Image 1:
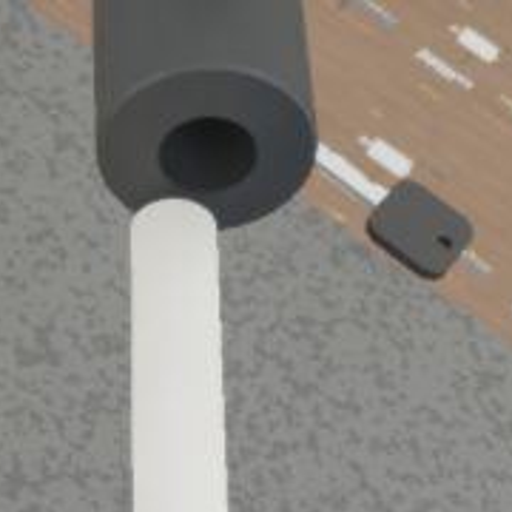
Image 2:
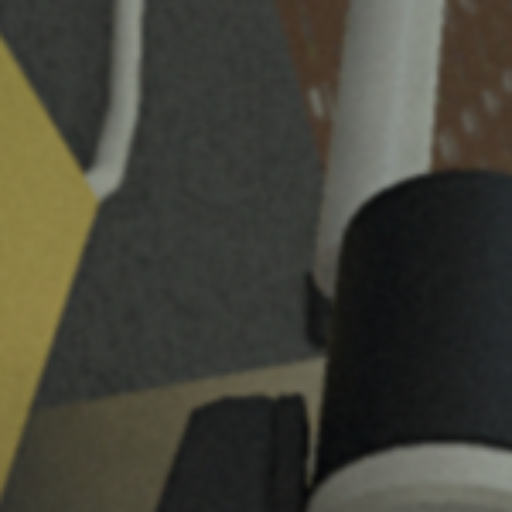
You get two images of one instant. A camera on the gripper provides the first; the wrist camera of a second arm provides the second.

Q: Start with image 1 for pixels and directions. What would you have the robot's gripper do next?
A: Shift the held cylinder 3.5 mm right and 8.1 mm to the near side. Then slide it straight in.
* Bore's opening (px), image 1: (207, 155)
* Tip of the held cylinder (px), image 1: (173, 224)
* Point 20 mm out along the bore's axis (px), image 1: (220, 336)
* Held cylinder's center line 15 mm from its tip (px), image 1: (176, 354)
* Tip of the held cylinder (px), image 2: (365, 282)
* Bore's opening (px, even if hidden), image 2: (474, 259)
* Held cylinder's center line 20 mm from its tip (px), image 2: (386, 99)
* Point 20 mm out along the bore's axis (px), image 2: (486, 69)
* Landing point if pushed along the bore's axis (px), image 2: (365, 284)
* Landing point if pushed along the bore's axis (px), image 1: (173, 223)
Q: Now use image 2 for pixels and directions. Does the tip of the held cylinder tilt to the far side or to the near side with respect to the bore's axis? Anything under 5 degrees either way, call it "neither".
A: neither
